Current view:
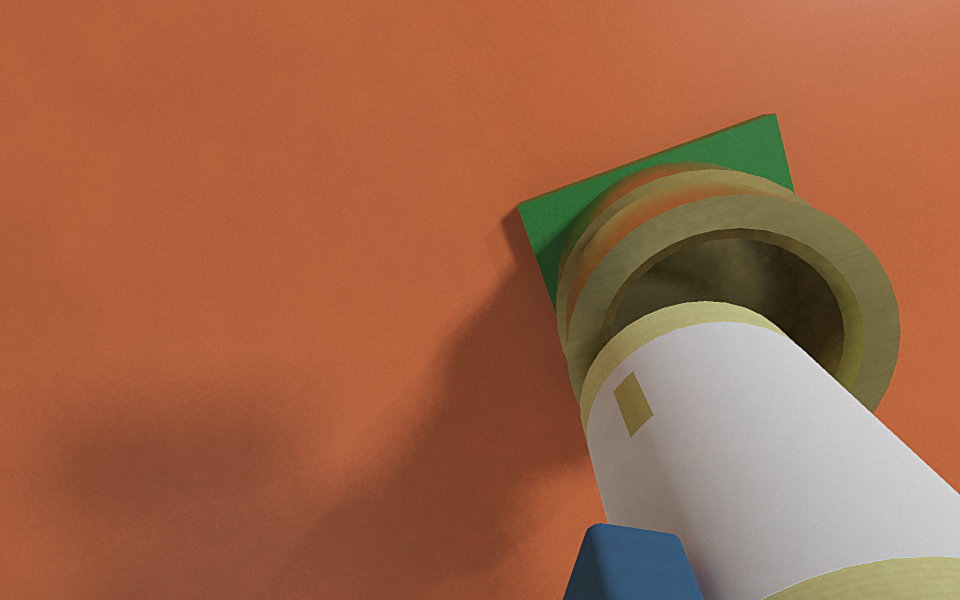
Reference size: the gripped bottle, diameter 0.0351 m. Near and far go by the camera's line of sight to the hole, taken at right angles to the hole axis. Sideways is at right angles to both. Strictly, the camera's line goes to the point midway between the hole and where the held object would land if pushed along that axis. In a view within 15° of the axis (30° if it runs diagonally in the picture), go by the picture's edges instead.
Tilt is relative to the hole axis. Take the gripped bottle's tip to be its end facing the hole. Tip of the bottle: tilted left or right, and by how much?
Left by 3°
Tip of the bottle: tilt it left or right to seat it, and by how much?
Right by 3°
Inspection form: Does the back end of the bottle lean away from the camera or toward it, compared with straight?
The back end leans 9° away from the camera.
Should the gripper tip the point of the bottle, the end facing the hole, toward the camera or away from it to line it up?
Away from it
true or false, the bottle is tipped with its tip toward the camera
true
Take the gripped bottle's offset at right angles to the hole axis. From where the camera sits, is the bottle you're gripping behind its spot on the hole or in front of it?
Behind
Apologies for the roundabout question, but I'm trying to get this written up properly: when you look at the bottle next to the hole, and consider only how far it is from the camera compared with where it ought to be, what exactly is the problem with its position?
It's too far from the camera
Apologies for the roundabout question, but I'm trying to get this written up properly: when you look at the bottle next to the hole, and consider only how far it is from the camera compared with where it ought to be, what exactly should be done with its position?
Move it closer to the camera
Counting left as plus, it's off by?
8.8 mm
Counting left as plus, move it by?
-8.8 mm
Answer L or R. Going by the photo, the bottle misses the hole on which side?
L
